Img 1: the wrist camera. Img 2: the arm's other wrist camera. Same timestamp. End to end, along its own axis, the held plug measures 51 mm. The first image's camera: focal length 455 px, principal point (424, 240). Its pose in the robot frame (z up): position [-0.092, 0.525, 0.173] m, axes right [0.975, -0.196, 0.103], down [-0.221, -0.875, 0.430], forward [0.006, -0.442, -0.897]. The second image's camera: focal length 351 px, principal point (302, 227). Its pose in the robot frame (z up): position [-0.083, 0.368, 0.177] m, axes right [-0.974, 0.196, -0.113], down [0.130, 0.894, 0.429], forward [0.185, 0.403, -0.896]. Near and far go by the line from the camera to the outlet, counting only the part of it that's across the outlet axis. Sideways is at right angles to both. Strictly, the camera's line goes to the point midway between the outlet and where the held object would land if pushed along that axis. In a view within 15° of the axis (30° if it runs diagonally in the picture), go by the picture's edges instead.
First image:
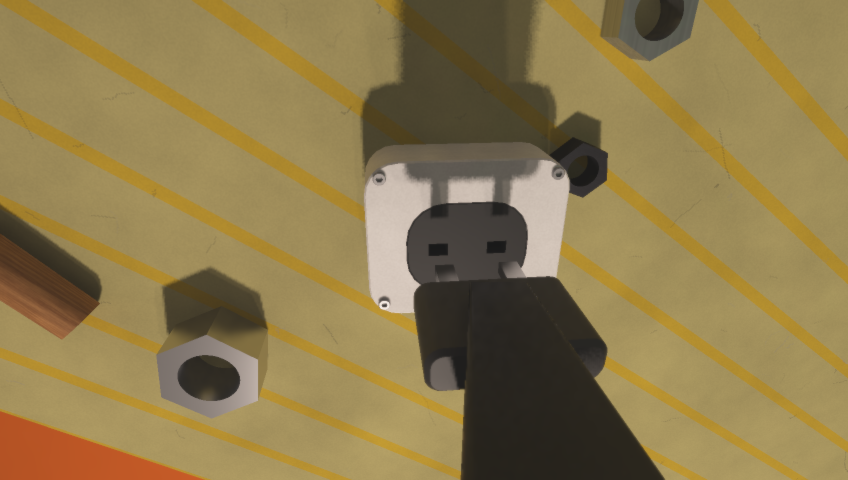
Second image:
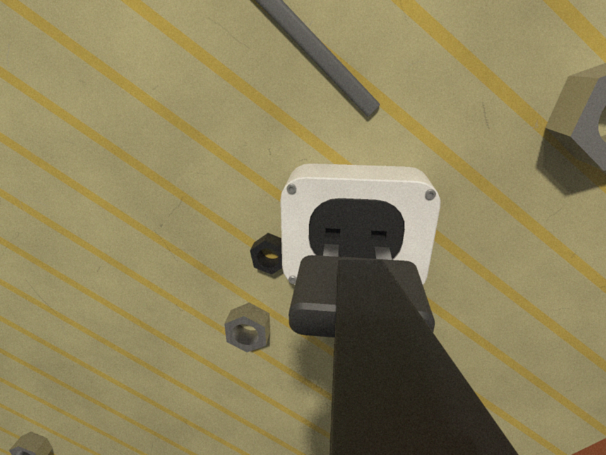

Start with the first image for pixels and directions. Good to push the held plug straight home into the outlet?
Yes. It's lined up and straight, so slide it straight in.
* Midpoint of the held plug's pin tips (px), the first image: (475, 267)
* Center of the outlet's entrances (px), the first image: (467, 248)
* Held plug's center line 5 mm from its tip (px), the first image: (478, 274)
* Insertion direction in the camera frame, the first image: [-0.10, -0.43, 0.90]
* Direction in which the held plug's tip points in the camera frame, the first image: [-0.10, -0.43, 0.90]
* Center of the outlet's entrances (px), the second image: (355, 234)
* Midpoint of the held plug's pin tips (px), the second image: (356, 249)
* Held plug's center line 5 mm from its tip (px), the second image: (356, 254)
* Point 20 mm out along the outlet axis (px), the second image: (356, 255)
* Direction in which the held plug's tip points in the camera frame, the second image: [0.11, -0.43, 0.90]
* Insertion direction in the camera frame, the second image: [0.11, -0.43, 0.90]
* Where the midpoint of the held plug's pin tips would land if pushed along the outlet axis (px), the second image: (355, 234)
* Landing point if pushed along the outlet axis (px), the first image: (467, 248)

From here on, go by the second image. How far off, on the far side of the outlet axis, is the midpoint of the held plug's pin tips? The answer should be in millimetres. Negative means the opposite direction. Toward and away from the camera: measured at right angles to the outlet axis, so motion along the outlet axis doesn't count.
0.0

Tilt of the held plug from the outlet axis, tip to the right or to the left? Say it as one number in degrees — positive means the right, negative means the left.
0
